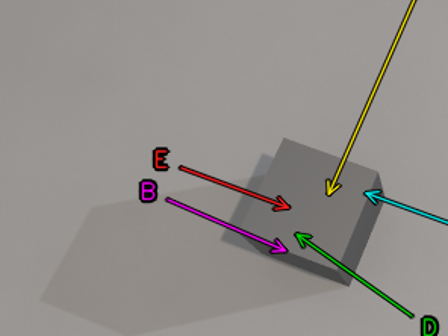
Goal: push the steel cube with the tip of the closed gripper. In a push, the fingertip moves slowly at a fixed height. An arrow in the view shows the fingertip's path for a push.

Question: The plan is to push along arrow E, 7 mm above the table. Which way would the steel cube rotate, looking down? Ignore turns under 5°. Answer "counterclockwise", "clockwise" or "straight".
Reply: straight
